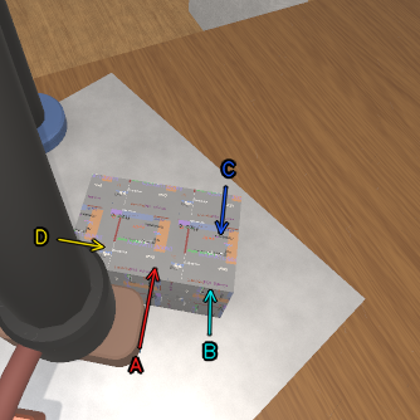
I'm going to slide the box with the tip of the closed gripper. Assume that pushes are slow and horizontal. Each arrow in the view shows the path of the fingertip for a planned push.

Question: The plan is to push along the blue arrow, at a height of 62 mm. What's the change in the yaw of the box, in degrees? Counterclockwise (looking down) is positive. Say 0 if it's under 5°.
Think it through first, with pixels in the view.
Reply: The push goes from (225, 187) to (220, 232).
In the view, it goes mostly down.
The center of mass is at (157, 246). Projected to the push's height, it's at (157, 235).
The push's line passes right of the center of mass.
Pushing down, right of the center of mass, turns it clockwise.
Answer: -22
